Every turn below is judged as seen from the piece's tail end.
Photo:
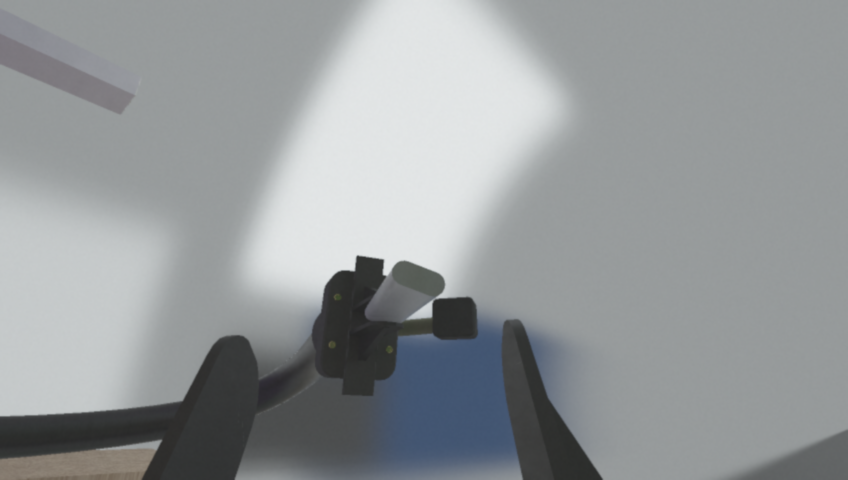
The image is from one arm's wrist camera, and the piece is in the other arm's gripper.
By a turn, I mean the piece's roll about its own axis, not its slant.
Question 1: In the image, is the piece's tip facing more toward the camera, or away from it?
Toward
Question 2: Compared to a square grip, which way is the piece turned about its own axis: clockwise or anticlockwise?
Anticlockwise
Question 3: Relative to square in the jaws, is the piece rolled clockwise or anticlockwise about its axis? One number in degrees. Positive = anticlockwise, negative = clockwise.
+16
